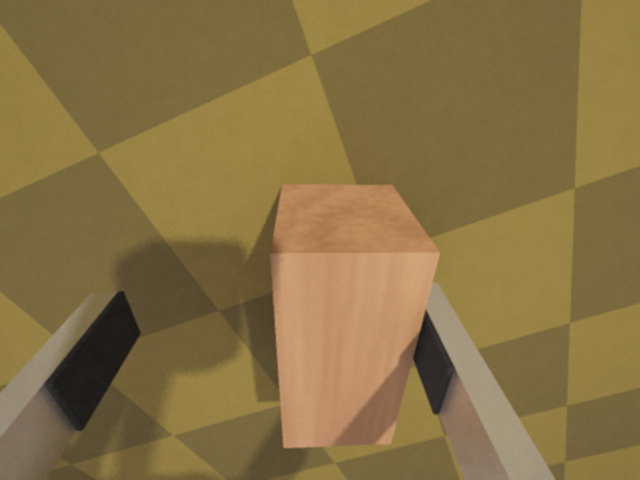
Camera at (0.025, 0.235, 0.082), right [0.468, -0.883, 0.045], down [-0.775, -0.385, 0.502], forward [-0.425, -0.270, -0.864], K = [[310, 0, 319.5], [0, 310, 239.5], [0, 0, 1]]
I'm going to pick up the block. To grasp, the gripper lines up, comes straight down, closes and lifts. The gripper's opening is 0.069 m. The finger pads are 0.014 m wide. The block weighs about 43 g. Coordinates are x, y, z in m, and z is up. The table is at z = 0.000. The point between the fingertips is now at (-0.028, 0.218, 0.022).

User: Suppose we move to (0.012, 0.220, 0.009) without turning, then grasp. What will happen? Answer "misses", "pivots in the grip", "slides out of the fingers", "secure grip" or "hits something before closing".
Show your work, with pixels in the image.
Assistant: Open fingertips: (184, 154) and (478, 150)
Their height above the table: 0.009 m
Way in: clear.
Between the pads: nothing. They close 0.004 m to the side of it.
Answer: misses
